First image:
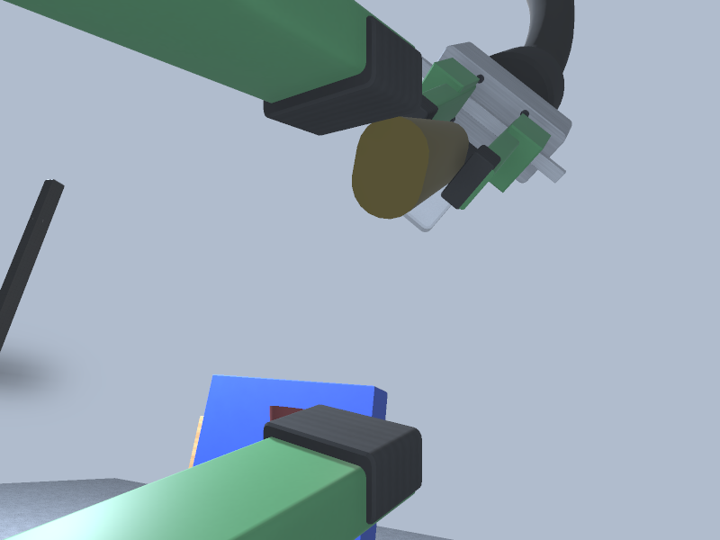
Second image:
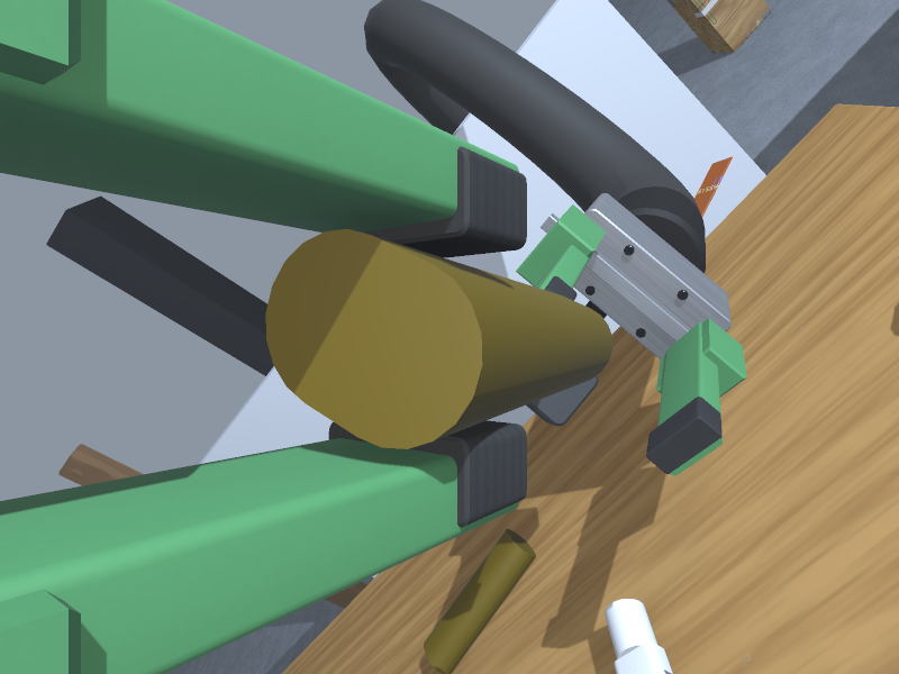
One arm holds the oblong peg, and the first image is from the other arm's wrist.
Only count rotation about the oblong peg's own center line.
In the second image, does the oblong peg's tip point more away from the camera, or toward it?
away
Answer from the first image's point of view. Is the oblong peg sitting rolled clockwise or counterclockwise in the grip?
counterclockwise
